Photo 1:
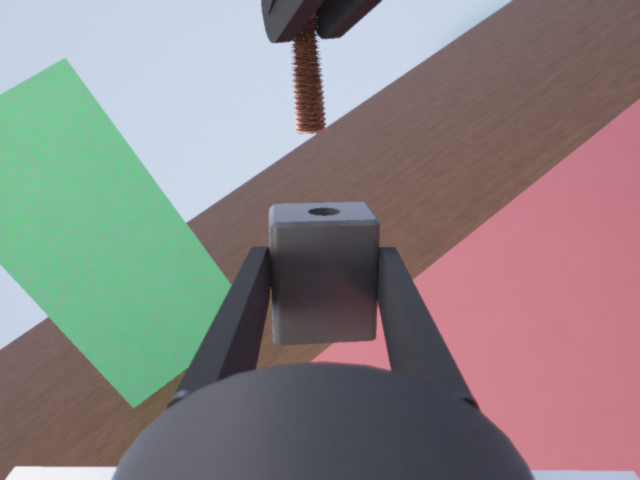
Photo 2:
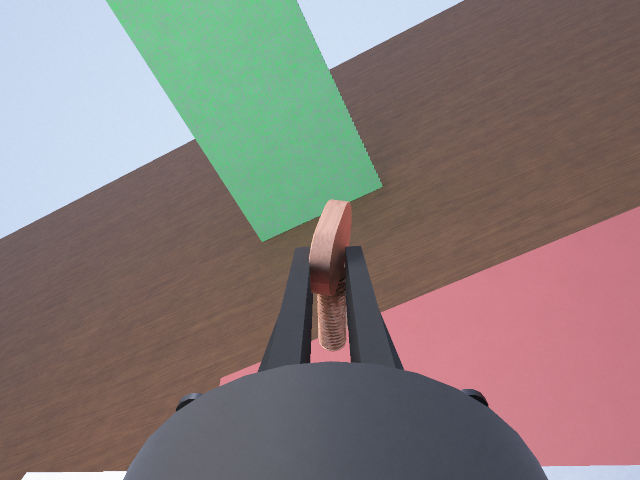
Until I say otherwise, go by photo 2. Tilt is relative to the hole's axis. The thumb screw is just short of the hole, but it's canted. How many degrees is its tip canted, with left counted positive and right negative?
-5°
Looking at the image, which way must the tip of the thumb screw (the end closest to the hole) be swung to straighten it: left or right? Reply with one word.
left
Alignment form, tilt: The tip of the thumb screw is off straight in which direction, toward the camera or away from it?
The tip is off straight by 4° away from the camera.
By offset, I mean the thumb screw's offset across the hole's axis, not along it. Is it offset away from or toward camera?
Away
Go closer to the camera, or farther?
Closer.
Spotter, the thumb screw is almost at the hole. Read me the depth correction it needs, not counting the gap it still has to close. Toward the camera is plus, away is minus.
+8 mm
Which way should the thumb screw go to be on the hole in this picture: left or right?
right
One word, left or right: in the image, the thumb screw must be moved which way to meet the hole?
right
